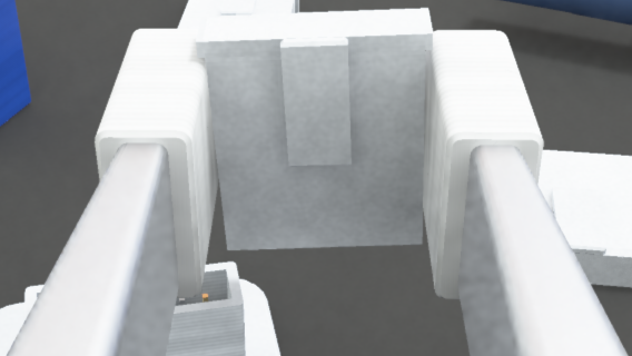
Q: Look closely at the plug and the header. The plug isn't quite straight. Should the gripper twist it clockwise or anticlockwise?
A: anticlockwise
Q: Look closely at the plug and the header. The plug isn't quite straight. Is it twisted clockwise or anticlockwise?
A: clockwise
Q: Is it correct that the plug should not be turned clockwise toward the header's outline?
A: Yes
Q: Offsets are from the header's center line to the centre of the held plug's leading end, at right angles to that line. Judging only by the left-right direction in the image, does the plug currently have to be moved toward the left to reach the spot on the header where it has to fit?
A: Yes
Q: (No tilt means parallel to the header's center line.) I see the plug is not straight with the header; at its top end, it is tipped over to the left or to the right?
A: It is tipped to the left.
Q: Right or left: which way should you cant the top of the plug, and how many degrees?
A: Right, 3 degrees
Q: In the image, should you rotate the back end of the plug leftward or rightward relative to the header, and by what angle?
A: Rightward, 3°
